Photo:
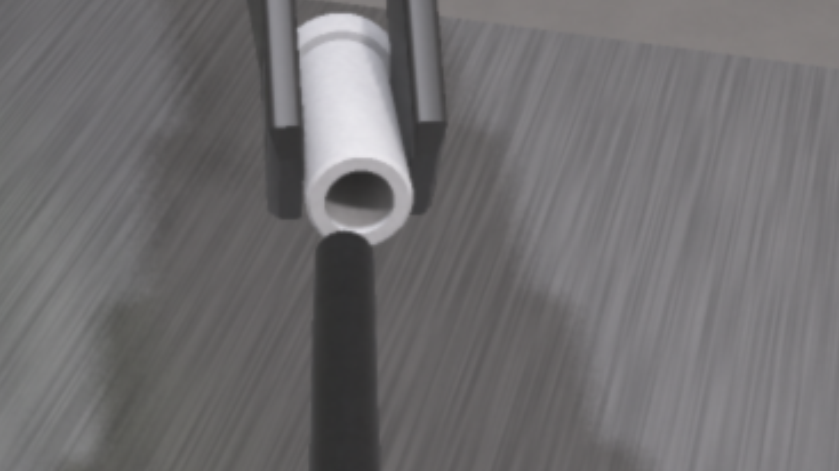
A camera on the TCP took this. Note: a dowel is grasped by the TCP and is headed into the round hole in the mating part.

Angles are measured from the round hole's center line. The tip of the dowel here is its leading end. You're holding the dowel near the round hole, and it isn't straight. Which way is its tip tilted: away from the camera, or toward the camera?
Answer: away

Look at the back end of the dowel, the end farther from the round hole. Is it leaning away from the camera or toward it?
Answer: Toward it

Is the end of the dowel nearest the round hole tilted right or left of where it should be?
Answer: right

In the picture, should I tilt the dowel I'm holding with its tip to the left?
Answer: Yes

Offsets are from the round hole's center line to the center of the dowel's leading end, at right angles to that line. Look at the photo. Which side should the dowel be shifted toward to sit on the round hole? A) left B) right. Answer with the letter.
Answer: B

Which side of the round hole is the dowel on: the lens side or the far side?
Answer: the far side

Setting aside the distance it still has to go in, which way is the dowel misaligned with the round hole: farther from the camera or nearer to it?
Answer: Farther
